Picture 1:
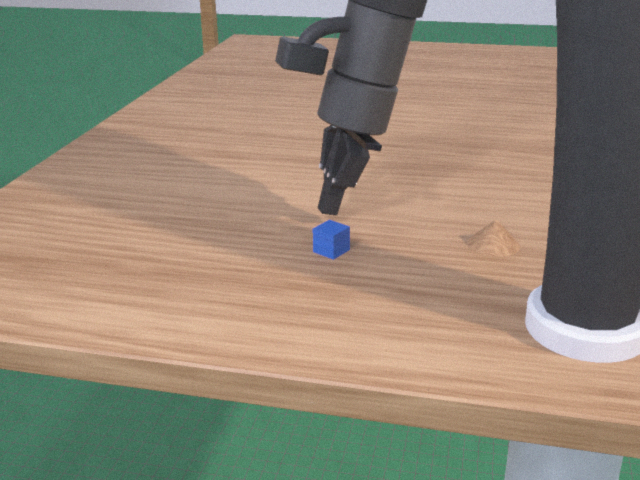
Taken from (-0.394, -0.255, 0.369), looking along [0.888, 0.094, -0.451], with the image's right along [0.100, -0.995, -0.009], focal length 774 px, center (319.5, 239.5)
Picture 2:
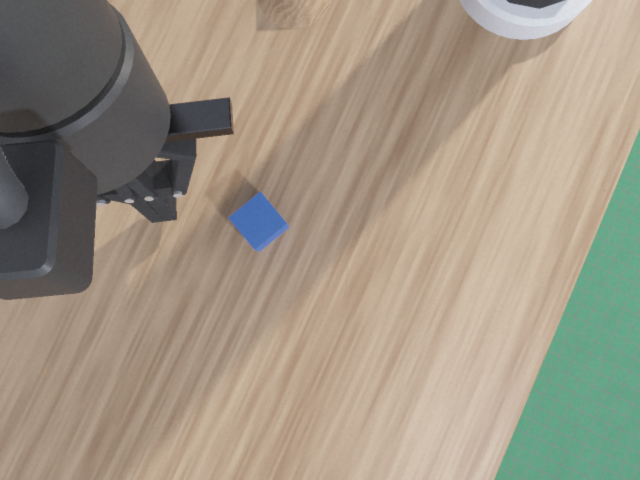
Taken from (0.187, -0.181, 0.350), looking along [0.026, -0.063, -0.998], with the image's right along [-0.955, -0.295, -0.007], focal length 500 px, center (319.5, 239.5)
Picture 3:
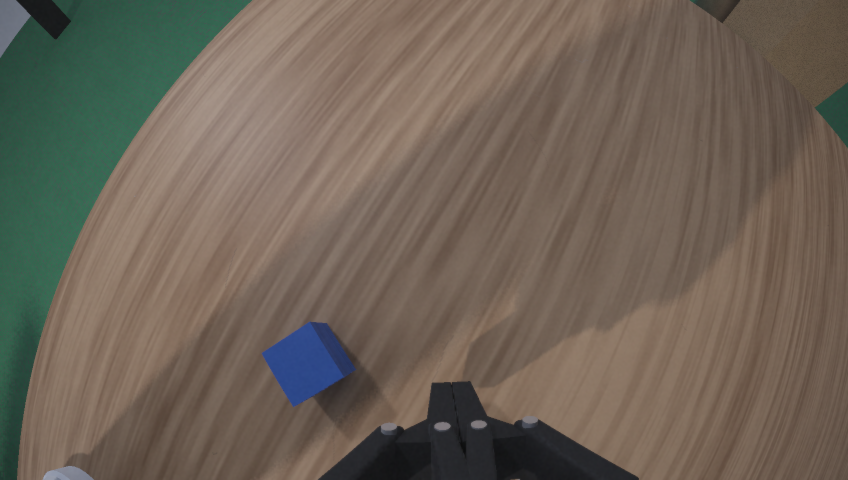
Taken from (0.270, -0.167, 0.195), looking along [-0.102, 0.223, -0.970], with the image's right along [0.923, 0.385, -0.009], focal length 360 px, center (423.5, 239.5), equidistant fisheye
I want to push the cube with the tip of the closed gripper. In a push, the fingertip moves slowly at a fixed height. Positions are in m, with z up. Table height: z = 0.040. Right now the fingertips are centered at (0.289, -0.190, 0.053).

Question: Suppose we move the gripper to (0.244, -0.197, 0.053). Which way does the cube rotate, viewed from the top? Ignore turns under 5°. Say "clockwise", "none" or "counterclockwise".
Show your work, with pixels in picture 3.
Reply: The push goes from (451, 400) to (337, 371).
In picture 3, it goes mostly left.
The center of mass is at (310, 362).
The push's line passes through the center of mass.
Pushing left, through the center of mass, slides it with almost no turn.
Answer: none

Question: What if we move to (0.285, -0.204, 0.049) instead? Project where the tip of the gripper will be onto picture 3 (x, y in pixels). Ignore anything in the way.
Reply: (426, 424)

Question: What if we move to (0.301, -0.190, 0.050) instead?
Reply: (476, 408)

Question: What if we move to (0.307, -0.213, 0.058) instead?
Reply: (470, 468)
